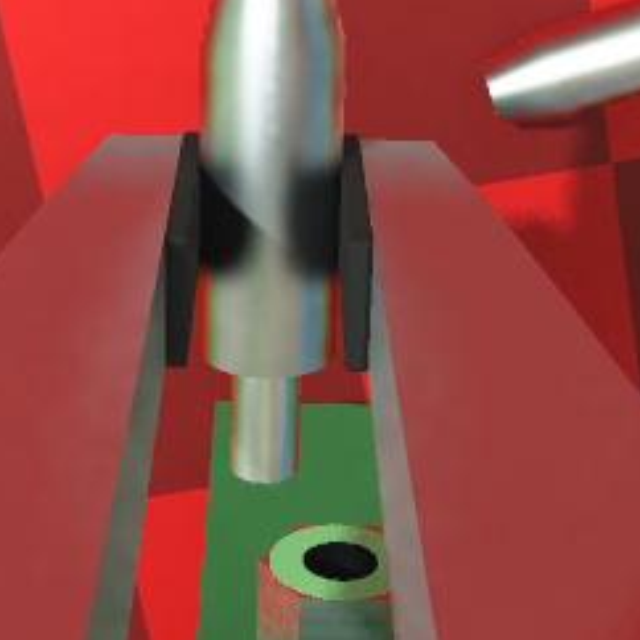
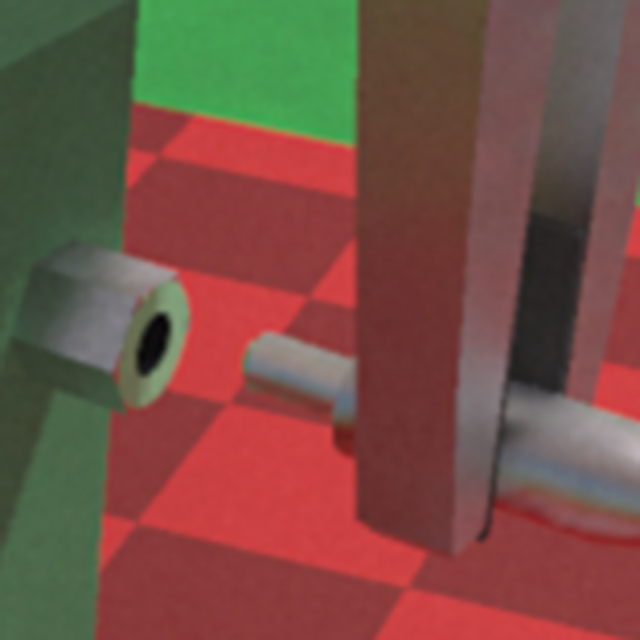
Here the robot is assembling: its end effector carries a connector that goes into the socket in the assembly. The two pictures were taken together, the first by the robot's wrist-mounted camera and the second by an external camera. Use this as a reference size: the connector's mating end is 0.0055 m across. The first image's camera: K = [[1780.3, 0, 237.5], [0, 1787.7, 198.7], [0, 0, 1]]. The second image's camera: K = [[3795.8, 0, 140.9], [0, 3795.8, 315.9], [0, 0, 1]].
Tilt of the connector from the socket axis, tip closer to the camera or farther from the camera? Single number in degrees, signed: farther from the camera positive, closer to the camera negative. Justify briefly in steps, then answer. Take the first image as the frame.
If it were straight, the connector would be seen about 62° from end-on
It's seen about 62° from end-on
Its back end leans 62 - 62 = 0°
Final answer: 0

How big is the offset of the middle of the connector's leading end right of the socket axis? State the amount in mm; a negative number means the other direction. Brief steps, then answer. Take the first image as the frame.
Tip at (264, 475), socket at (340, 561)
Gap along the axis ≈ 6.5 mm
Pushed straight in, it lands at (262, 547)
Its miss has a component of 78.0 px left
Scale that way ≈ 12.39 px/mm
Offset = 78.0 / 12.39 = 6.3 mm
Final answer: -6.3

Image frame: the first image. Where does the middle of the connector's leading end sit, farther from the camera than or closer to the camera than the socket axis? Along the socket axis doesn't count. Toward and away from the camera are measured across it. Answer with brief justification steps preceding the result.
The first image: tip at (264, 475), socket at (340, 561)
The second image: tip at (252, 359), socket at (153, 344)
Let g be the gap along the axis, d the offset away from the first image's camera, and s the offset to the right in the first image
s ≈ -6.3 mm
In the first image it looks 6.4 mm out along the axis: 0.86 g + 0.51 d + 0.01 s = 6.4
In the second image it looks -1.6 mm across the axis (down is positive): 0.87 d + 0.49 s = -1.6
Solving: g = 6.5 mm, d = 1.7 mm
Final answer: farther

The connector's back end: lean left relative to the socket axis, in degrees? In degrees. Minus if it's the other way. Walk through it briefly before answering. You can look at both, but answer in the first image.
Tip at (264, 475)
30 mm back along its center line: (271, 114)
If it were straight, that would be at (271, 114)
The difference has a component of 0.0 px right
At about 13.42 px/mm, that's 0.0 / 13.42 = 0.0 mm
Its back end leans asin(0.0 / 30) = 0° that way
Final answer: 0
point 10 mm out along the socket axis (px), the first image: (344, 448)
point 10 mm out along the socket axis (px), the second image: (252, 378)
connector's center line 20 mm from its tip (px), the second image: (454, 428)
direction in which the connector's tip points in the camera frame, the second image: [-0.85, -0.29, 0.44]
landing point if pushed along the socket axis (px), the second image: (188, 337)

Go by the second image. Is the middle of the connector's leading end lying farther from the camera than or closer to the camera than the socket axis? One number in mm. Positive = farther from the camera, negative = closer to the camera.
6.3
